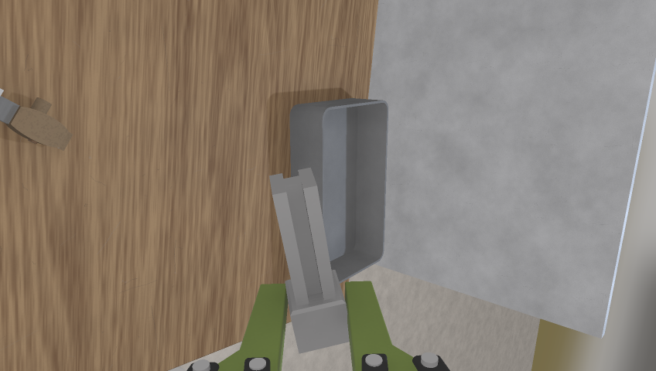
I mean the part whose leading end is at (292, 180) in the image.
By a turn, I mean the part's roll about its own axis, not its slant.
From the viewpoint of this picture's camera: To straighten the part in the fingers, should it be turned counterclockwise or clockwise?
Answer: Clockwise
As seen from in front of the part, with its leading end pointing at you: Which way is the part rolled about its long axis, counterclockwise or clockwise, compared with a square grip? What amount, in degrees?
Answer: Counterclockwise, 8 degrees
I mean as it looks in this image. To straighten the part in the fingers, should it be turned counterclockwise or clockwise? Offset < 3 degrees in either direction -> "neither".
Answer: Clockwise
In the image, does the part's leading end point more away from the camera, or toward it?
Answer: Toward
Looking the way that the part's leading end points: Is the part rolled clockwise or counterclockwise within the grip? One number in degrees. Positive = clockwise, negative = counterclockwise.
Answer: 8
